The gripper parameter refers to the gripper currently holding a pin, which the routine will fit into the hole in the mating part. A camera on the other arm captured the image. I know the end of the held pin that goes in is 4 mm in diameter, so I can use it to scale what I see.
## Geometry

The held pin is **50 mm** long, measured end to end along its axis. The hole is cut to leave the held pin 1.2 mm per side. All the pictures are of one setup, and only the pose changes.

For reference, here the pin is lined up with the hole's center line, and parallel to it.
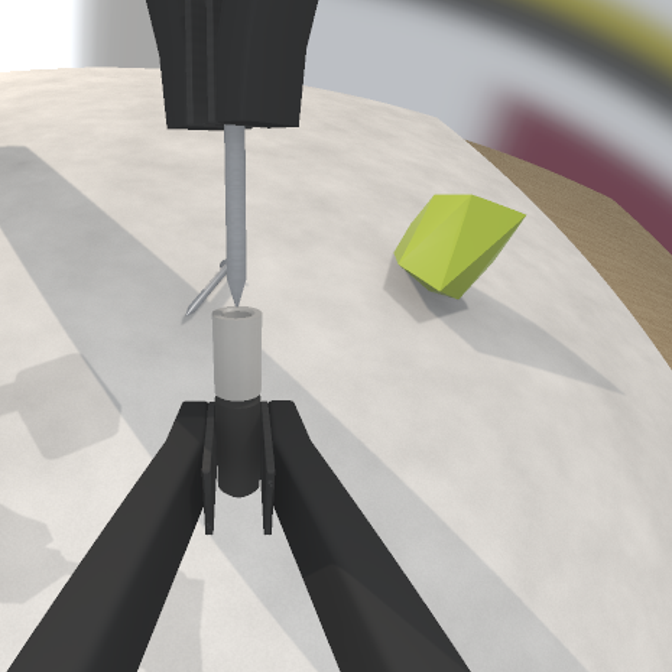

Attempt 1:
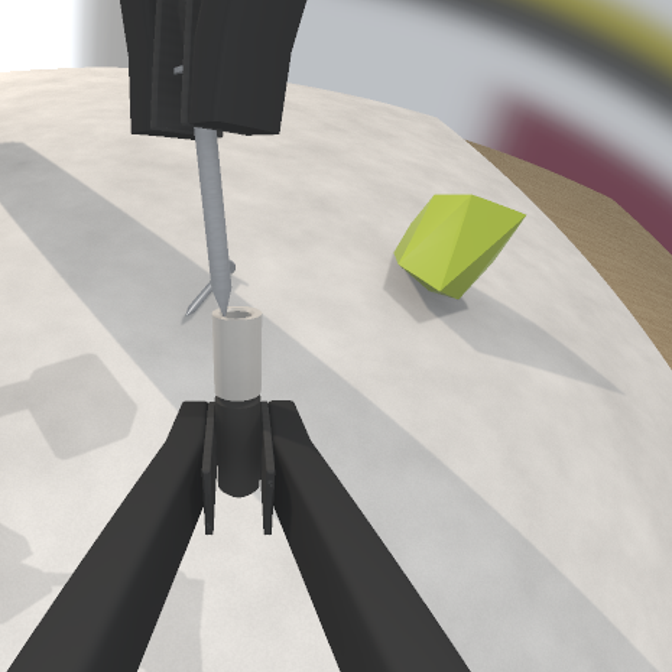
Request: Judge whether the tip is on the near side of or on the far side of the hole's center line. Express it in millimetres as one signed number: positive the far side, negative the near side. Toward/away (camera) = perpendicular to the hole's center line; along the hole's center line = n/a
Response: -2
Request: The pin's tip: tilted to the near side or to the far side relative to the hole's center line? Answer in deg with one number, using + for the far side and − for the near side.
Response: 5.1
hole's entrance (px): (236, 312)

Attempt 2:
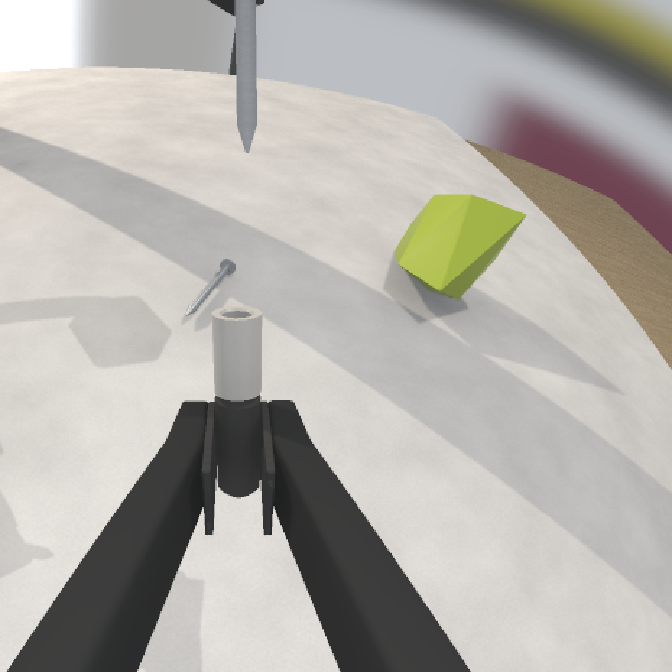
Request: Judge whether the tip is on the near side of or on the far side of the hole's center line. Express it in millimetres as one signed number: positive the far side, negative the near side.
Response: 3
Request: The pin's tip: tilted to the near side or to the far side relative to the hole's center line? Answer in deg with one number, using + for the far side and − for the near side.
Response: 0.0
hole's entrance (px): (236, 312)

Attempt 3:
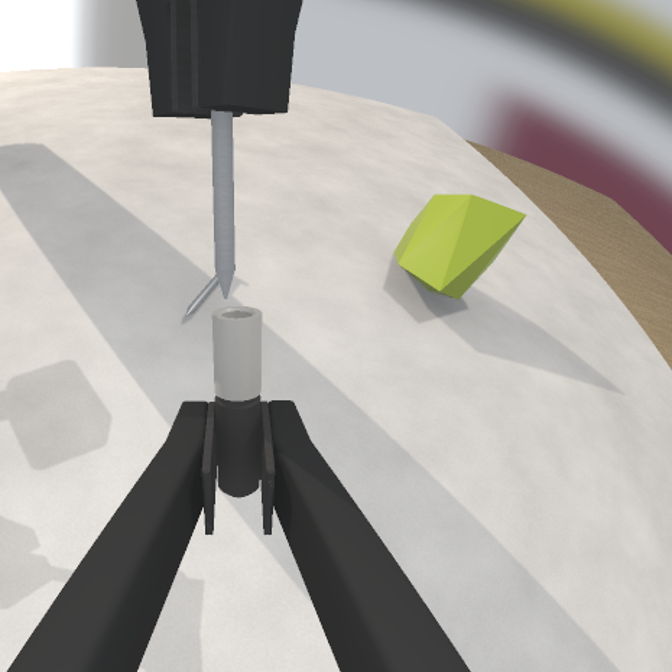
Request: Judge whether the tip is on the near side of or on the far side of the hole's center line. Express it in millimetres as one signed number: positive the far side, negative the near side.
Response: -2
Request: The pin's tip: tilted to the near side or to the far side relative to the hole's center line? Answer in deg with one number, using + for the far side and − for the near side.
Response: -0.1
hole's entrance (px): (236, 312)

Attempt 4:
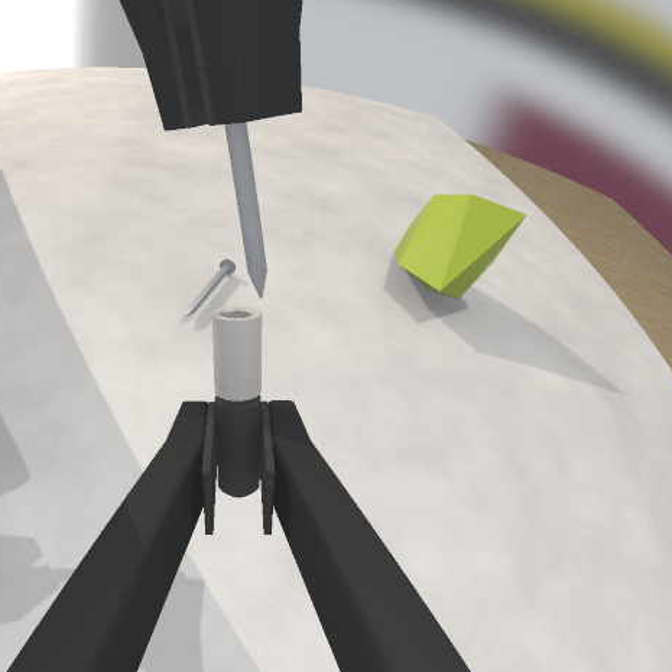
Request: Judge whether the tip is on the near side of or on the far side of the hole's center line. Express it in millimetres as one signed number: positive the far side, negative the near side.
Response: 1
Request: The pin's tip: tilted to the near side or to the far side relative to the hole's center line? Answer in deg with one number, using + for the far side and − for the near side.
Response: 9.2
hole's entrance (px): (236, 312)

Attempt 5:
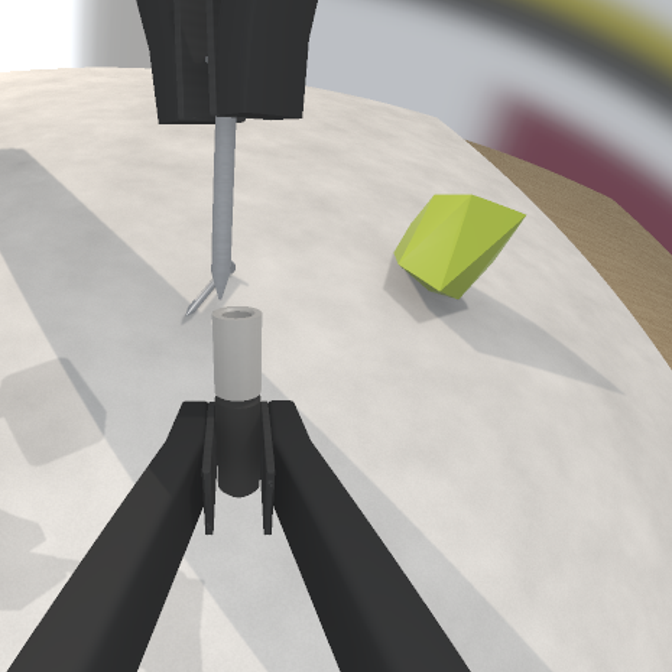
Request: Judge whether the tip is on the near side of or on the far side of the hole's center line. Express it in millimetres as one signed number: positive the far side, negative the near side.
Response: 1
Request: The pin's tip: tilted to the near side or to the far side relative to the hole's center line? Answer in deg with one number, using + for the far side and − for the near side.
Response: 1.9
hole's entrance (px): (236, 312)

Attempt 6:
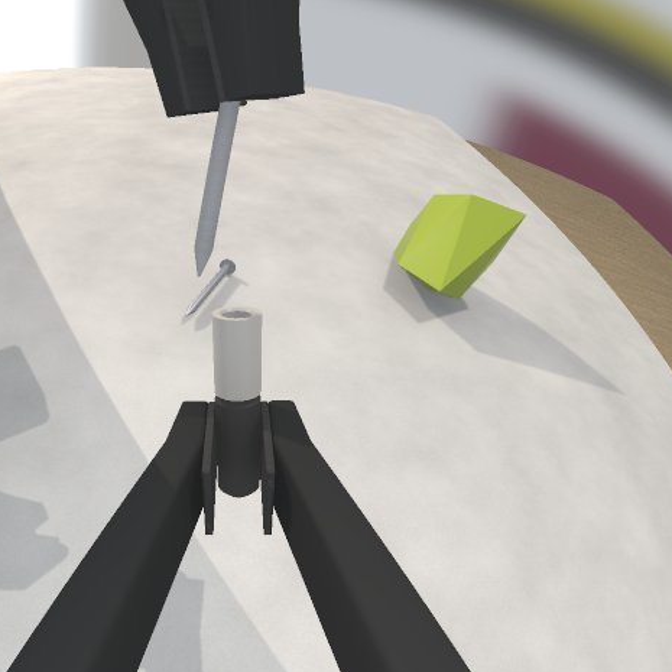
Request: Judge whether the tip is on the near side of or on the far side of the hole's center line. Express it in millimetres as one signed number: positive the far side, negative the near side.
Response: 5
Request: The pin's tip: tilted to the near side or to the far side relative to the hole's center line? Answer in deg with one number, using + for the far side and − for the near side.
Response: -2.4
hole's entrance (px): (236, 312)

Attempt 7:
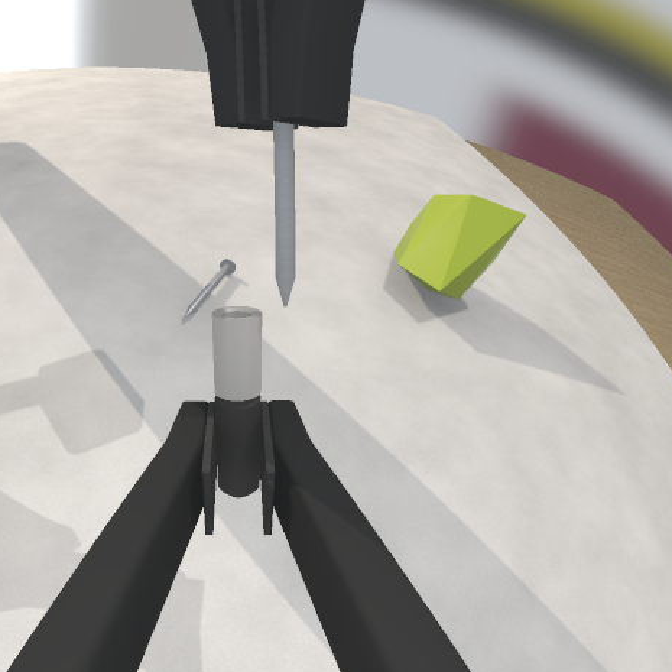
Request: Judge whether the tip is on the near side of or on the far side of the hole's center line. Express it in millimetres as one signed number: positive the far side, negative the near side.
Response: -1
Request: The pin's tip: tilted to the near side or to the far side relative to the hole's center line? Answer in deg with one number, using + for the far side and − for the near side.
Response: -1.6
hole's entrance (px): (236, 312)
